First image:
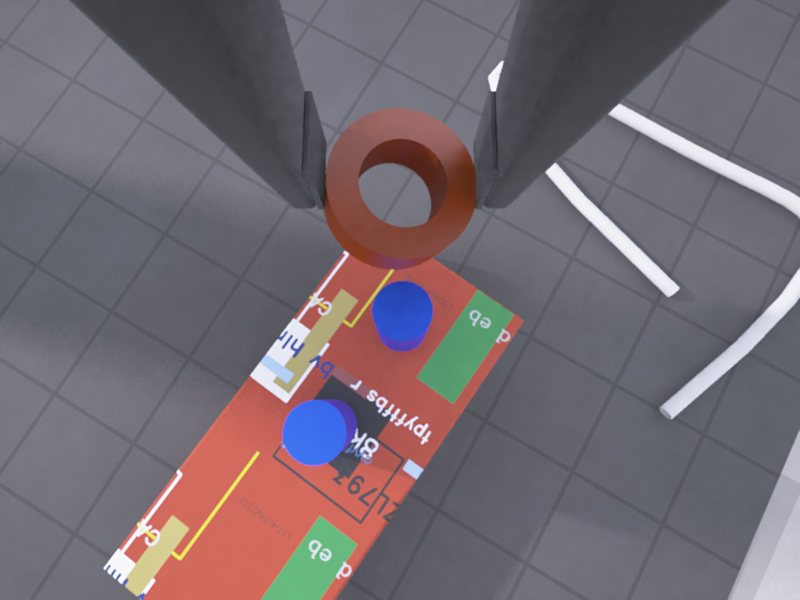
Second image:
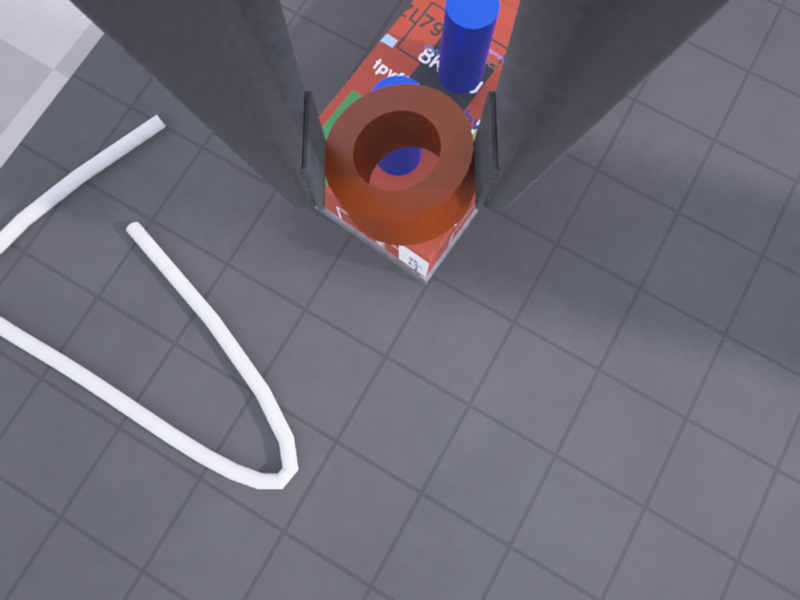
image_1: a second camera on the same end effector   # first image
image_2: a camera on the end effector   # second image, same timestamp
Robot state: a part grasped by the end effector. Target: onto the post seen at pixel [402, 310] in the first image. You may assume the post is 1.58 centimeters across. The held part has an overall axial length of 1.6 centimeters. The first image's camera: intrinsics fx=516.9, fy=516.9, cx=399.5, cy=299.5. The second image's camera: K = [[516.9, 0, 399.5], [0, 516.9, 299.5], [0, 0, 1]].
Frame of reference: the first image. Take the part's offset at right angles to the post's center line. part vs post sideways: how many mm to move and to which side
2.2 mm, right
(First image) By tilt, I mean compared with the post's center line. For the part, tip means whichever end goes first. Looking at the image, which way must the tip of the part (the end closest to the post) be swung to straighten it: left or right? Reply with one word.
right
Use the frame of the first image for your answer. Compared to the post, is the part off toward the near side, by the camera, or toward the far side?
Toward the far side, 27.1 mm.
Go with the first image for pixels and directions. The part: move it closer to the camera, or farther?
Closer
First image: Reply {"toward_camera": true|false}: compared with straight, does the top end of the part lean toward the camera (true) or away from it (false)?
{"toward_camera": true}
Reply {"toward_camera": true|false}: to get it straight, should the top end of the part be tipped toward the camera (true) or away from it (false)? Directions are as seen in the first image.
{"toward_camera": false}
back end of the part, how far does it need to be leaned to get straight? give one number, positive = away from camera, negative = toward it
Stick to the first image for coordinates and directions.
+5.0°
